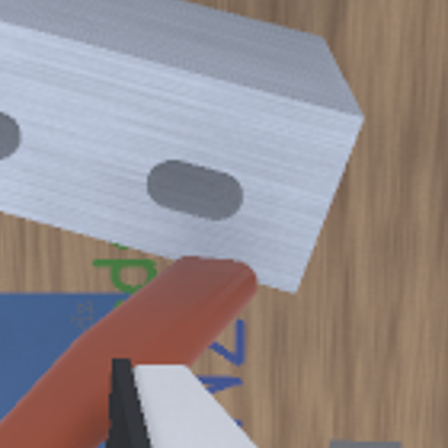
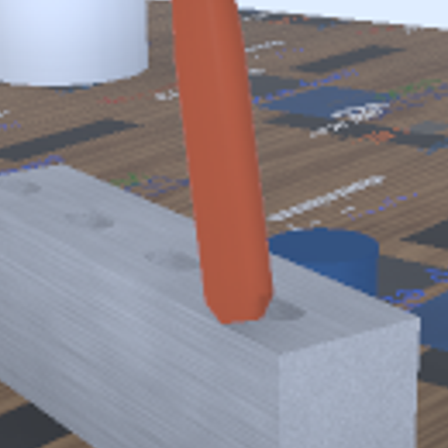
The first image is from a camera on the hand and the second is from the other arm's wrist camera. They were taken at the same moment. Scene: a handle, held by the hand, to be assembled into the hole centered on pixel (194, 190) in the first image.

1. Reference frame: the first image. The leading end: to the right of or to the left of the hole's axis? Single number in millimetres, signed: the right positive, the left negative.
2.4
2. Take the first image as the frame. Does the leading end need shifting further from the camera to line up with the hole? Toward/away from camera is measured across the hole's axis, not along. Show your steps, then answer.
The first image: leading end at (219, 273), hole at (194, 190)
The second image: leading end at (242, 321), hole at (272, 307)
Let g be the gap along the axis, d the offset away from the first image's camera, and s the offset to the right in the first image
s ≈ 2.4 mm
In the first image it looks 13.0 mm out along the axis: 0.39 g + 0.92 d - 0.02 s = 13.0
In the second image it looks -2.3 mm out along the axis: 0.94 g - 0.28 d - 0.18 s = -2.3
Solving: g = 2.0 mm, d = 13.3 mm
Answer: no
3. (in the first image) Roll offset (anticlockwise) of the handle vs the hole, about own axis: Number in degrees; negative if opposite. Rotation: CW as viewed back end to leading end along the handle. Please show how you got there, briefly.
Across its leading end, its midline runs from (193, 271) to (246, 276)
Matched to the hole, that would run from (195, 263) to (244, 284)
So it's rolled about 18° anticlockwise
Answer: 18
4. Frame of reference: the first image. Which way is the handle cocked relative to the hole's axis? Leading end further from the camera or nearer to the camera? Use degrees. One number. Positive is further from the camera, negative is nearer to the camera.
14
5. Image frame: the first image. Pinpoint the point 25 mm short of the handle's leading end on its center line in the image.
(171, 318)
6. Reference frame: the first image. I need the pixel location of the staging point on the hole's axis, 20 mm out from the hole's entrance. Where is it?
(199, 248)
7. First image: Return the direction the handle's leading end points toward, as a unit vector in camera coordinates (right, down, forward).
[0.47, -0.13, 0.87]
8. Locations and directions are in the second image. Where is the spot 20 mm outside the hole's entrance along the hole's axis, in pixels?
(271, 197)
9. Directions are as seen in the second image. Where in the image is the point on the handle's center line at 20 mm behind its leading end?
(227, 203)
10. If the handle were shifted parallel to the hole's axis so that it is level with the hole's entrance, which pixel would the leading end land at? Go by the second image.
(242, 332)
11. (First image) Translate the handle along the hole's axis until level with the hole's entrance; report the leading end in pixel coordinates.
(219, 267)
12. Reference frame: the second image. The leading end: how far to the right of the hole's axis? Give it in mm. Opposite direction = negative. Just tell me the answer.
-5.4
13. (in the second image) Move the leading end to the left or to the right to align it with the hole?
right
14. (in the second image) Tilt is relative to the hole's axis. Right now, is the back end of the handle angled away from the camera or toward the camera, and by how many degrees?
Away from the camera, 21 degrees
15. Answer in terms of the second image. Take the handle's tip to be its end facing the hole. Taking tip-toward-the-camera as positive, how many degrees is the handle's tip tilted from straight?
21 degrees
